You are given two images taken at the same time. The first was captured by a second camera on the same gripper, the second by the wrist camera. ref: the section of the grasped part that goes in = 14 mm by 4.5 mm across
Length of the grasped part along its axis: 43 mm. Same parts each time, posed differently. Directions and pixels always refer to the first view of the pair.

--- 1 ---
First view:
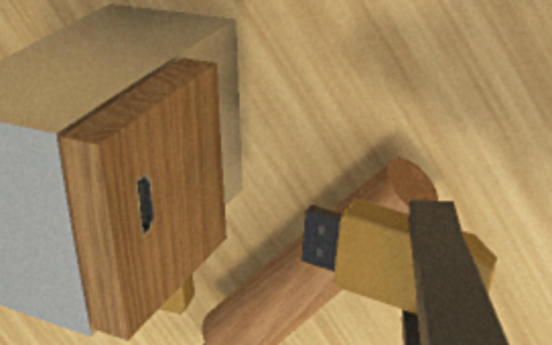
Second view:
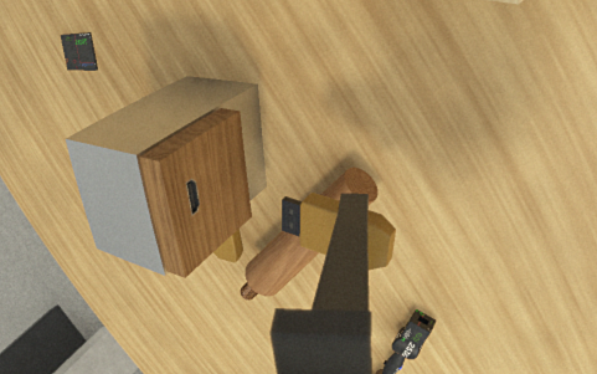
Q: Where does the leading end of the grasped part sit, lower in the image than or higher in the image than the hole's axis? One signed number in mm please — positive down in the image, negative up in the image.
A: -2.7

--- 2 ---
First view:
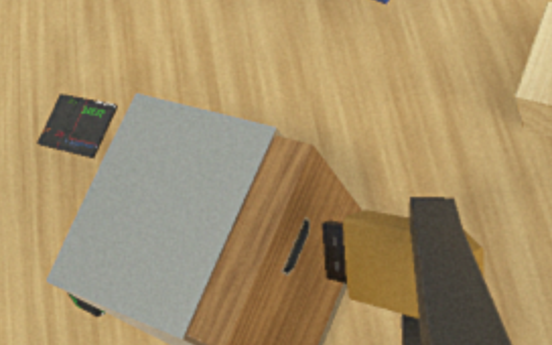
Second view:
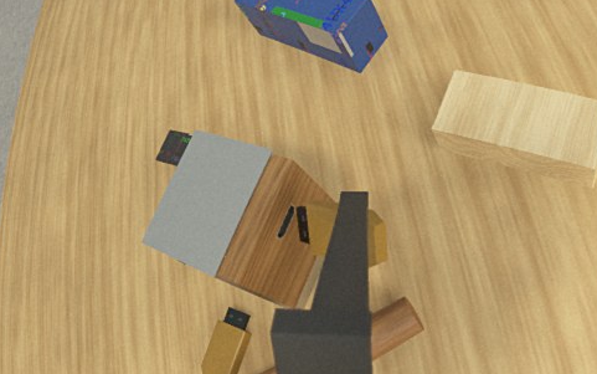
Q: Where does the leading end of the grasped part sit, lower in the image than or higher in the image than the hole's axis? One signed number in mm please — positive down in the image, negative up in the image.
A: -2.2

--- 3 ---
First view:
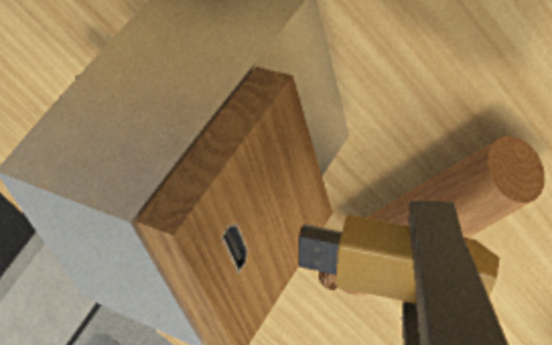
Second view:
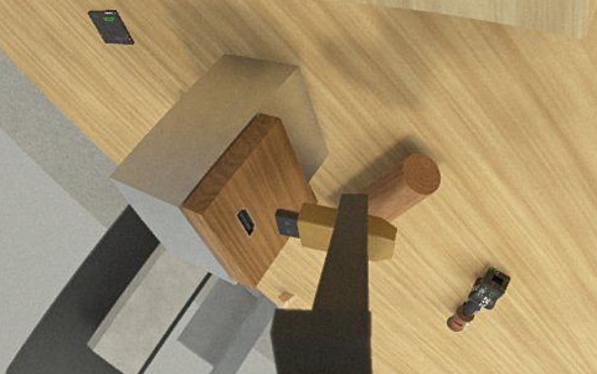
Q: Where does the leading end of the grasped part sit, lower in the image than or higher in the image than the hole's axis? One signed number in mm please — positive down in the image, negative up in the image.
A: -5.5

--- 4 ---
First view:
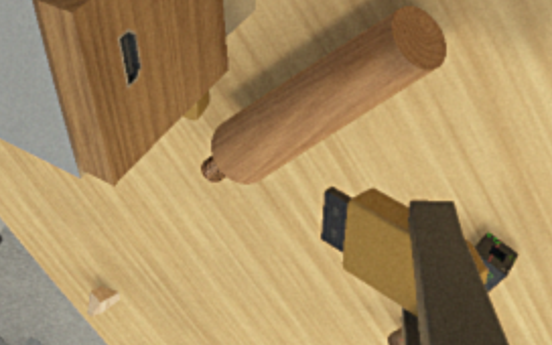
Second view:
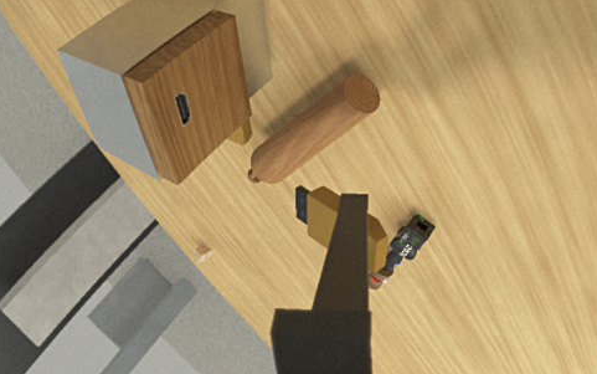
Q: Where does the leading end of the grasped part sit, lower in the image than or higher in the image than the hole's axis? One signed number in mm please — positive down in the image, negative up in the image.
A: 15.2
